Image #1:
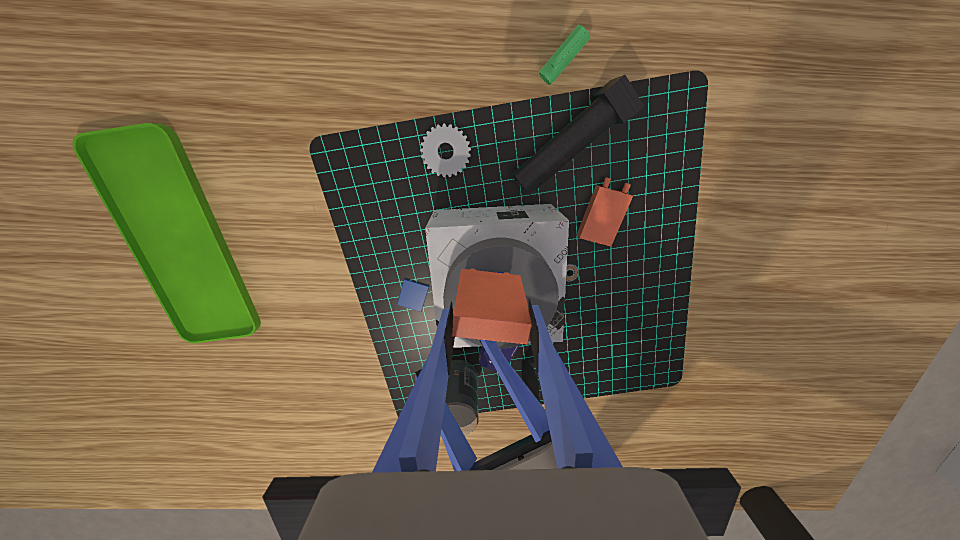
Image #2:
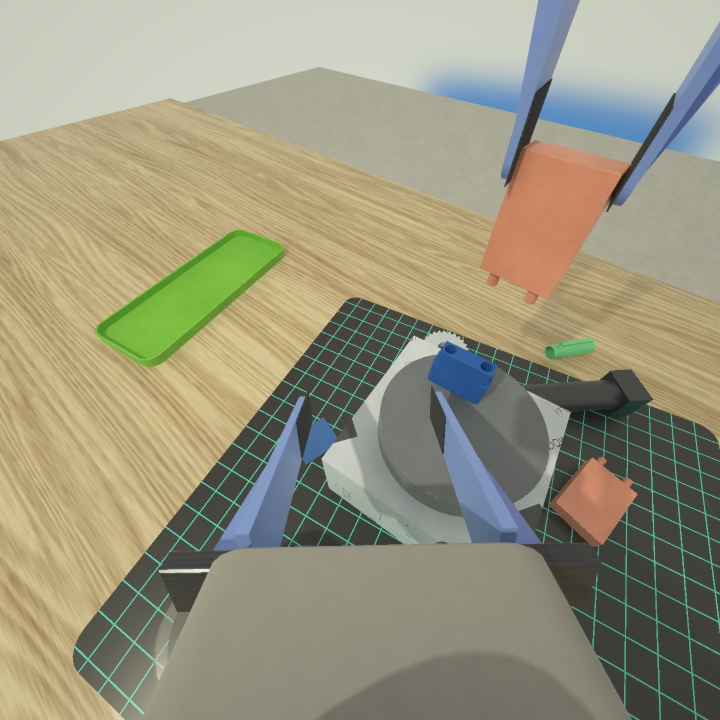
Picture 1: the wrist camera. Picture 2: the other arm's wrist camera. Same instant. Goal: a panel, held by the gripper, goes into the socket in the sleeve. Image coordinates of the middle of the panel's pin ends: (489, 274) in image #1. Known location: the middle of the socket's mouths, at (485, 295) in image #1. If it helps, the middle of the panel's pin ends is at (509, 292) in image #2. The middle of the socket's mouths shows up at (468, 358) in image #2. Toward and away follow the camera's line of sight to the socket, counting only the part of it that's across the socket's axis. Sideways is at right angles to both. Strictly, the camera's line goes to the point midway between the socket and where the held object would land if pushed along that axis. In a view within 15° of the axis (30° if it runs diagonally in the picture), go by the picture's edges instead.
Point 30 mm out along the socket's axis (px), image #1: (487, 314)
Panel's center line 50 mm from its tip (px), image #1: (490, 311)
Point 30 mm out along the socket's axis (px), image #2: (485, 323)
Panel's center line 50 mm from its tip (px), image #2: (551, 203)
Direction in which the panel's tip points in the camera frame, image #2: [0.02, 0.60, 0.80]
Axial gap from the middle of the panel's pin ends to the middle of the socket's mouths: 30 mm
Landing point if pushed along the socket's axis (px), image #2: (490, 328)
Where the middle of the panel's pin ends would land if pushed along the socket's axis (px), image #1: (487, 258)
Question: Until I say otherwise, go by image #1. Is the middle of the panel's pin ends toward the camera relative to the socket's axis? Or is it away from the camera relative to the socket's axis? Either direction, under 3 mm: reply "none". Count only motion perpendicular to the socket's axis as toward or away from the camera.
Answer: Toward
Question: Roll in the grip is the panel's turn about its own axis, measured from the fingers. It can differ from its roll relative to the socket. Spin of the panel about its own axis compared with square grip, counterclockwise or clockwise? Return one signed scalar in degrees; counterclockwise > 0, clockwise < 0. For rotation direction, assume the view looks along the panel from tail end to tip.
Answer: -9
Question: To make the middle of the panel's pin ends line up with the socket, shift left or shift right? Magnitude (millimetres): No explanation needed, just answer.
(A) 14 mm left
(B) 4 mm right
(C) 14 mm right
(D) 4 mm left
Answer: D
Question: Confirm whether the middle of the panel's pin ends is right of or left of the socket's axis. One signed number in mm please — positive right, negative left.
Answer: +4
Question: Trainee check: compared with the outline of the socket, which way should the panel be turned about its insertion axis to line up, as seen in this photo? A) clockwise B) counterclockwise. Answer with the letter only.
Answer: B
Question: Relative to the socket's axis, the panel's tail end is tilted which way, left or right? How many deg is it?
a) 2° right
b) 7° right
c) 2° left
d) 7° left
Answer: c
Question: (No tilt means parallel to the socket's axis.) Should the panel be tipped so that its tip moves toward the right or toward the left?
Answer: Its tip should move toward the left.
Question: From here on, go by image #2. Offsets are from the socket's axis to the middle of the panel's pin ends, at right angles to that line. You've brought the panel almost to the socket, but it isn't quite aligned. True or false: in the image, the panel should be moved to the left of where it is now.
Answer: True
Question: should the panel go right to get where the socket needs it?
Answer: no
